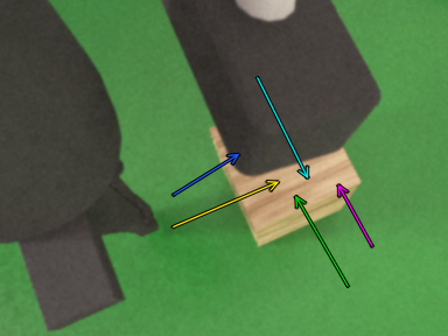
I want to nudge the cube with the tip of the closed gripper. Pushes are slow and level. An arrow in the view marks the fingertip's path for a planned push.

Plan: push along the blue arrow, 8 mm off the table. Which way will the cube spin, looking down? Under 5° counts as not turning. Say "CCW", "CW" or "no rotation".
CW
